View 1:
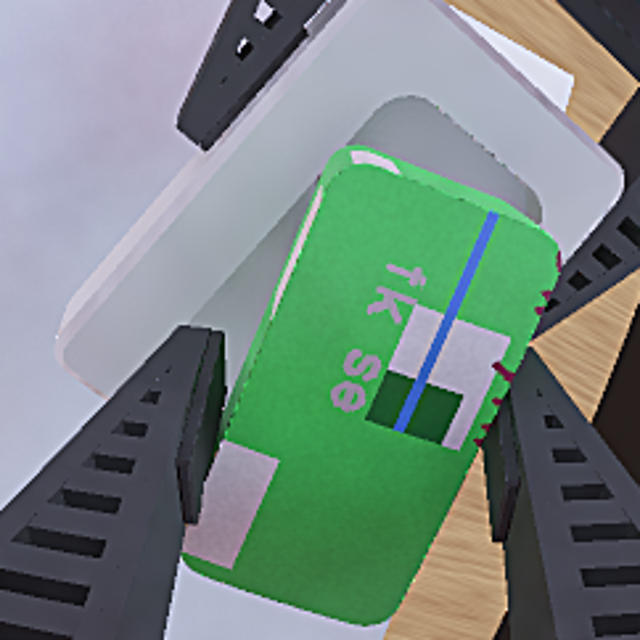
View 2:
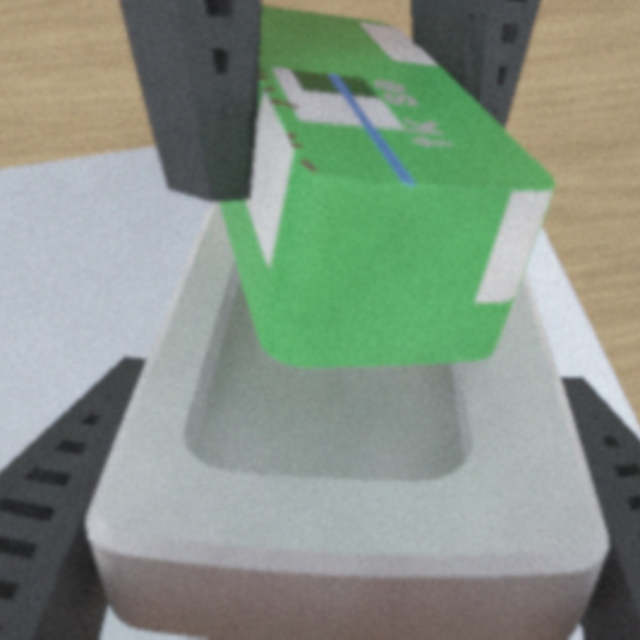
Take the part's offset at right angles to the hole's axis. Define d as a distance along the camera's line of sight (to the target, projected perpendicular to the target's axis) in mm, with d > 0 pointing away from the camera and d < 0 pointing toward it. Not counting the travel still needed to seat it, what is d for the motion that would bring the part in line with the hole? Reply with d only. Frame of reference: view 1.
-3.2

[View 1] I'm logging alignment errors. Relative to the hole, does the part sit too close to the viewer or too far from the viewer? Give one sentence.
It sits too far from the viewer.

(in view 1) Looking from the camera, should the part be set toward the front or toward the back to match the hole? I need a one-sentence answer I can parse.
It should be set toward the front.

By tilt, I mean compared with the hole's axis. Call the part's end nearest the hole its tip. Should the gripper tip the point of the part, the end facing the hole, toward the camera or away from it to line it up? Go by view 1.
Toward the camera

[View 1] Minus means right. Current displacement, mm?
2.4 mm

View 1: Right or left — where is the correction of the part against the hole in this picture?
Right

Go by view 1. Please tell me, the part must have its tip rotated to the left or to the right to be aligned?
To the left.

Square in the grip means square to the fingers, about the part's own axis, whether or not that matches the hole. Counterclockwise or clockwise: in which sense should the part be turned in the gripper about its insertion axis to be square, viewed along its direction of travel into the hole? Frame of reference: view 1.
Counterclockwise

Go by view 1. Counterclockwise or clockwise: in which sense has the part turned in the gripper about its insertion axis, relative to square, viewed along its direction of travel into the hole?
Clockwise

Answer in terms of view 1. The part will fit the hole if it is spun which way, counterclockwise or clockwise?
clockwise

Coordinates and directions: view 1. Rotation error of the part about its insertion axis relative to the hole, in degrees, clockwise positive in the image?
-18
